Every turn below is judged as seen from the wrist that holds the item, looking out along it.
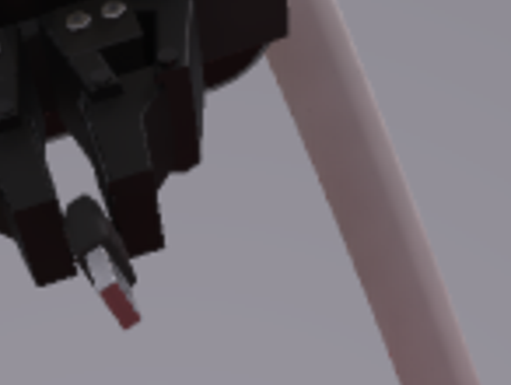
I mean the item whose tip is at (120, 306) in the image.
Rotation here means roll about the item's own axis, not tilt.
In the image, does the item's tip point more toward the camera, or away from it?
Toward
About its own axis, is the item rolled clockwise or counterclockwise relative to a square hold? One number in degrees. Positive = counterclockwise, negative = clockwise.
-17
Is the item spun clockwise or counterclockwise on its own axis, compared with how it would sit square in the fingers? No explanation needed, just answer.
Clockwise
